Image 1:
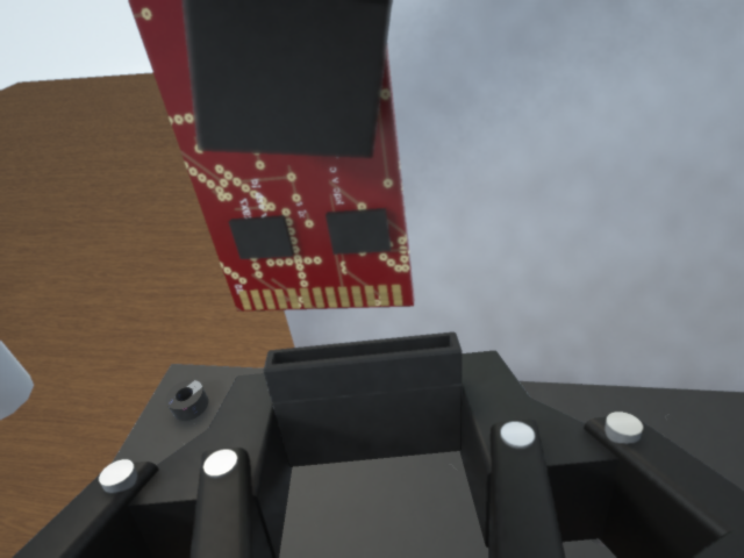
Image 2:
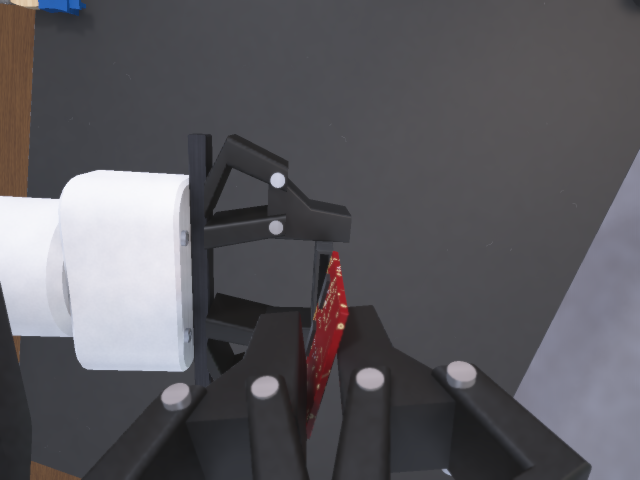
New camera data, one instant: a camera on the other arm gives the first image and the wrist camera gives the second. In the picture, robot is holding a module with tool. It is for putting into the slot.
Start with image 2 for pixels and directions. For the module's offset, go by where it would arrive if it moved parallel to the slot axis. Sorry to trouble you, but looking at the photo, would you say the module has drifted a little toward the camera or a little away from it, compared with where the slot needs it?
toward

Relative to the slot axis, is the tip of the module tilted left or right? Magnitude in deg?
1 degree right

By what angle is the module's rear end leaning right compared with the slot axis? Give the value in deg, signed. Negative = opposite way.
-1

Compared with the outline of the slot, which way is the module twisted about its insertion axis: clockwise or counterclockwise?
It's twisted clockwise.

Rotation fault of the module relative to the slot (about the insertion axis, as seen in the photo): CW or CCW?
CW

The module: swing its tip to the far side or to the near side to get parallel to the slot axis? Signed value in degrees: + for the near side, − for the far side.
3

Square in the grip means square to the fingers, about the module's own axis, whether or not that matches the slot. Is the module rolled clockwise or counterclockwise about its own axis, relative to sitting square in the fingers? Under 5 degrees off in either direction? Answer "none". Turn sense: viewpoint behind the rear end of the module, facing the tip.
Clockwise
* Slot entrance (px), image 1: [361, 349]
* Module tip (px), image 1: [323, 306]
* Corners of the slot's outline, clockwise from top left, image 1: [273, 352], [449, 335], [453, 346], [271, 364]
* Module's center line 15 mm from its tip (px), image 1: [302, 217]
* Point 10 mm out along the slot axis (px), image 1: [355, 298]
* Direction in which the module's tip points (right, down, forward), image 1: [0.14, 0.84, 0.52]
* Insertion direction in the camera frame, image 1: [0.10, 0.86, 0.51]
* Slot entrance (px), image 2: [321, 297]
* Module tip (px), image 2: [322, 295]
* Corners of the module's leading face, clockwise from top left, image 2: [332, 250], [338, 251], [313, 337], [308, 336]
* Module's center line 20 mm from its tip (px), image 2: [323, 324]
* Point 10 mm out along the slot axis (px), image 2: [322, 311]
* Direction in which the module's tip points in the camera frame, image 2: [0.01, -0.25, 0.97]
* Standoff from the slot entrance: 9.3 mm
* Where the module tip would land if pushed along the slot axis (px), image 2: [321, 283]
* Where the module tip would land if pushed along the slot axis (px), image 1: [331, 353]
